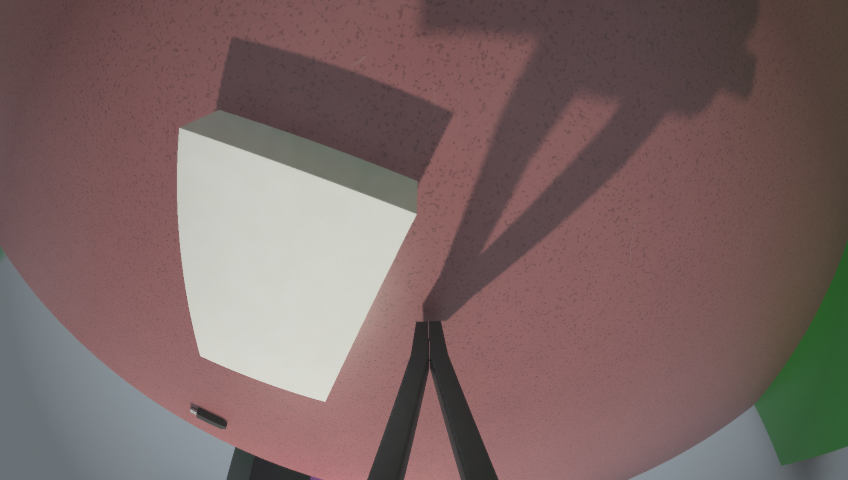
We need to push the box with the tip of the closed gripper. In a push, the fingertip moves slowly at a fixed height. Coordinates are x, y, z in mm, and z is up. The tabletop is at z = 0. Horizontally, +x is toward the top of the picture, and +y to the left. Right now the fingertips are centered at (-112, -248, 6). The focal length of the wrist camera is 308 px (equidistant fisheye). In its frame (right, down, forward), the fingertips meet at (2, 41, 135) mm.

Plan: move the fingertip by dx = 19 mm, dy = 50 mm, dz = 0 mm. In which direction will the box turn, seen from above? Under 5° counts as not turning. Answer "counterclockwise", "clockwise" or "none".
none
